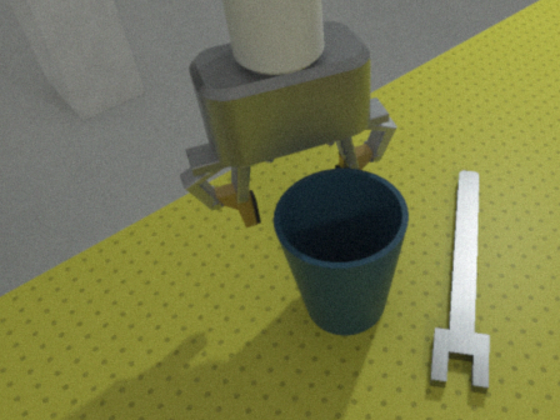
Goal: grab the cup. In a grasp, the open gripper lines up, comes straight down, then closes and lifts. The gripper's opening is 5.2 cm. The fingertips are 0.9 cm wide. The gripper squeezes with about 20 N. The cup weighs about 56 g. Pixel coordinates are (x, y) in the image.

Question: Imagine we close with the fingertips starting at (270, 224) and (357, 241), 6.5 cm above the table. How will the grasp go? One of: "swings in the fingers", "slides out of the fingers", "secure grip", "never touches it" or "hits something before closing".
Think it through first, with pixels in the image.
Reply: Way in: clear.
The fingers overlap it by 1.9 cm from their tips.
Width at the pads: 0.4 cm
Once gripped, the pads press on it about 5° from head-on.
Weight: about 56 g
Center of mass: (343, 263), 3.4 cm horizontally from the middle of where it's gripped
The pads can hold that.
Answer: secure grip
